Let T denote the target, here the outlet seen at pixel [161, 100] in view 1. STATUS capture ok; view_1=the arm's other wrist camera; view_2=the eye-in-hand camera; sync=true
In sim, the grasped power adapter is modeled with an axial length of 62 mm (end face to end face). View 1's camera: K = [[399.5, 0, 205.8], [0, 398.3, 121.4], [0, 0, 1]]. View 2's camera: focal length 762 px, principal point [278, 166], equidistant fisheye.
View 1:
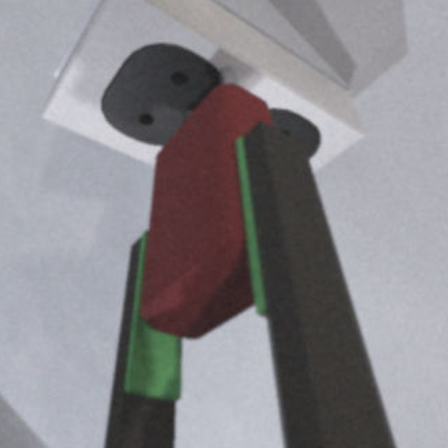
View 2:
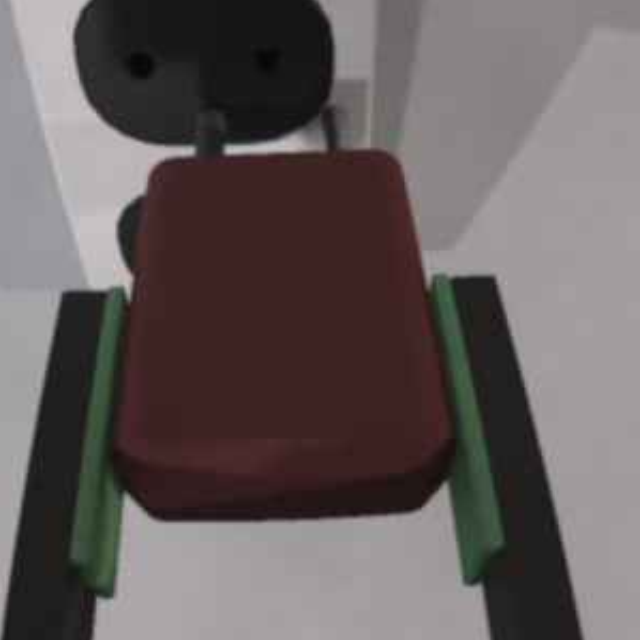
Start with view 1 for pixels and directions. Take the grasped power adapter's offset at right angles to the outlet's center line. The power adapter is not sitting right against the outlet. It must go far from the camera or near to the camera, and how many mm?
Far from the camera, by 4 mm.
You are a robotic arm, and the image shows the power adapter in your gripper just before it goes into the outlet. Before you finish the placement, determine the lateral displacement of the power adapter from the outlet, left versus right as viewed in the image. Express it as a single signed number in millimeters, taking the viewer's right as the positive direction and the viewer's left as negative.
+13 mm
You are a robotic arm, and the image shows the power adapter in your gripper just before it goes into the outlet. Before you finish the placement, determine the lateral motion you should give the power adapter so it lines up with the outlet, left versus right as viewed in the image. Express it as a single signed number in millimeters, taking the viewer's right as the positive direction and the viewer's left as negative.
-13 mm
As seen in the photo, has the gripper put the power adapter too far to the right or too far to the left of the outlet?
It has put it too far to the right.
